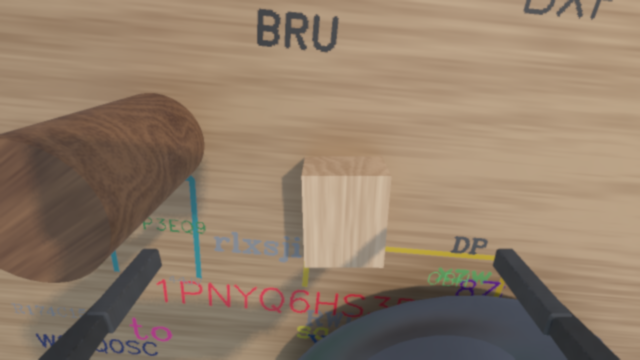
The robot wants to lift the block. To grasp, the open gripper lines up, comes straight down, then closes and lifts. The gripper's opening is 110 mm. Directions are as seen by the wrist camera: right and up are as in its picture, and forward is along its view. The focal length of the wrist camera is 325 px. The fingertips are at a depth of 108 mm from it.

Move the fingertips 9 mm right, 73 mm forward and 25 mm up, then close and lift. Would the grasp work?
Yes
